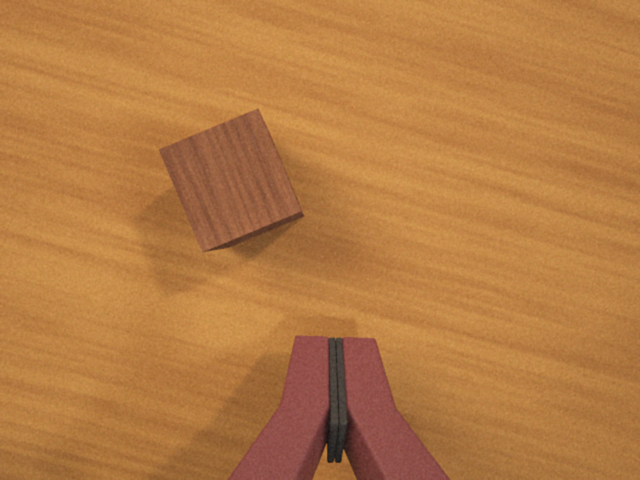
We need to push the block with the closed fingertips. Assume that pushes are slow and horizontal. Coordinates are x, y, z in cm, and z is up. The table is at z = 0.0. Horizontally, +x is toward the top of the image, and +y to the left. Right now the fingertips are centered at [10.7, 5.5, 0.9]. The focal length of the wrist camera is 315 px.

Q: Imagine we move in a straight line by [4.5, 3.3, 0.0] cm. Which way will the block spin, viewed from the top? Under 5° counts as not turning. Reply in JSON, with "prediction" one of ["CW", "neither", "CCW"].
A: {"prediction": "CW"}

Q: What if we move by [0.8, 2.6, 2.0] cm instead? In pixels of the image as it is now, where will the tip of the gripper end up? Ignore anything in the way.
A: [226, 357]

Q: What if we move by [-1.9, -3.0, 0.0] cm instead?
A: [432, 417]
